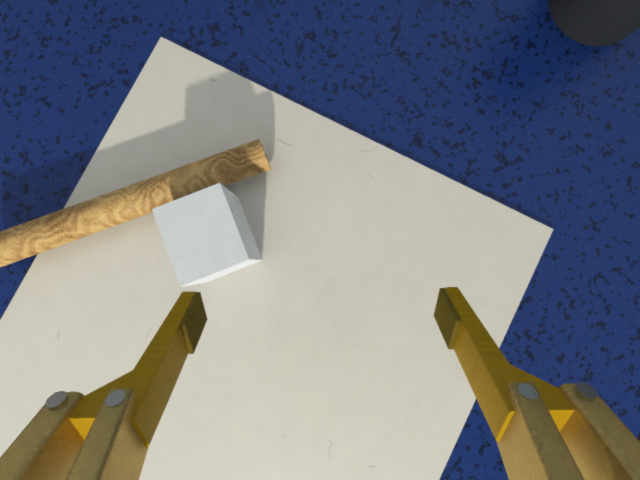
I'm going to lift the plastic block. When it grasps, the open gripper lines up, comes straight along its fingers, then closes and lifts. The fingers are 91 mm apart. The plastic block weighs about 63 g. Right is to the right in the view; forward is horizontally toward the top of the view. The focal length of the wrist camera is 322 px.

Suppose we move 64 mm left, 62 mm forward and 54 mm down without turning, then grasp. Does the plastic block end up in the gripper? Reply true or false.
false

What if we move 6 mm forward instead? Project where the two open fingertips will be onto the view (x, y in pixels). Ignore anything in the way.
[204, 290] and [435, 287]

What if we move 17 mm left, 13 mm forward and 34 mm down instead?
[195, 270] and [376, 267]
